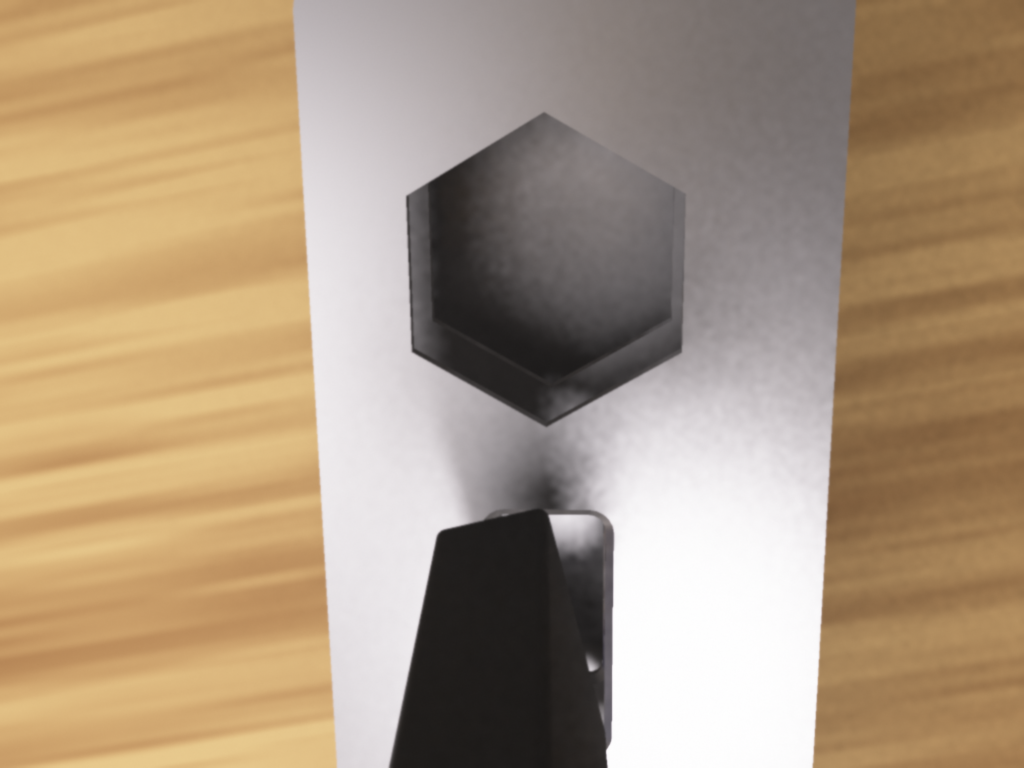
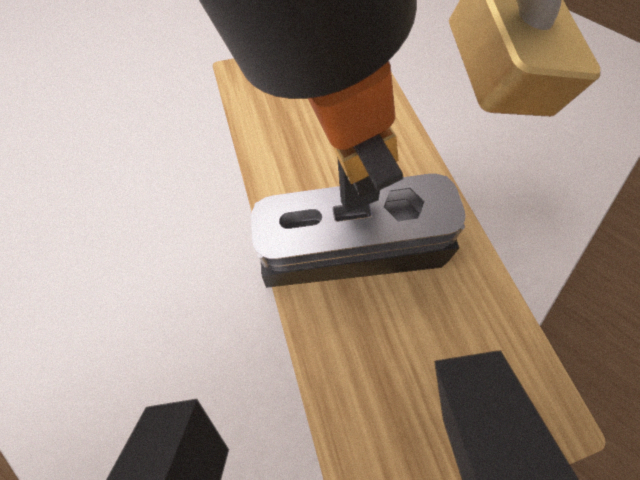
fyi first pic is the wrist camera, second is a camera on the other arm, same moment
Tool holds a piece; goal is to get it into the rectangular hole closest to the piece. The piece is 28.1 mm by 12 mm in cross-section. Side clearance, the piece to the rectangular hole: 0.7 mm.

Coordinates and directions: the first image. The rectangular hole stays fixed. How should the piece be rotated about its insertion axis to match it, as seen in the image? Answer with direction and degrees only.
clockwise 13.1 degrees

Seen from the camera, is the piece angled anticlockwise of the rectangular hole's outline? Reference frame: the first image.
Yes

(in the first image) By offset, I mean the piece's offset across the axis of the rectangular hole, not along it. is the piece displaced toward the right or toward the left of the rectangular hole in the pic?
toward the left

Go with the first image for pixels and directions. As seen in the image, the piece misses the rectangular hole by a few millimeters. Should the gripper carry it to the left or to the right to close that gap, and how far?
To the right, 3 mm

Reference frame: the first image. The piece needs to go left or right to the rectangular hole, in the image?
Right

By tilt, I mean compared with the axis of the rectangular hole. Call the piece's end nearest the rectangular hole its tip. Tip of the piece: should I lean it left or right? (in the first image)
Right.

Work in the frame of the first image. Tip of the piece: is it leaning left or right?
Left.

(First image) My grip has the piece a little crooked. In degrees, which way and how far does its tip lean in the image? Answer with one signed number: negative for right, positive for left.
2.6°

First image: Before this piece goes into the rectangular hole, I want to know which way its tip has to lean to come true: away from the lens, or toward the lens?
Away from the lens

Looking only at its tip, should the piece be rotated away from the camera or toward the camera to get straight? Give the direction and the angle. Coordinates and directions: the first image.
Away from the camera, 2.1°

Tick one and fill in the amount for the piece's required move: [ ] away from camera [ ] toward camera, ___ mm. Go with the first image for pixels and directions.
Away from camera, 6 mm

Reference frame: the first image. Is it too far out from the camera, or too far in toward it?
Too far in toward the camera, 6 mm.

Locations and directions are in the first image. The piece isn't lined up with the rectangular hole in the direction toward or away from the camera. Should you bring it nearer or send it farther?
Farther
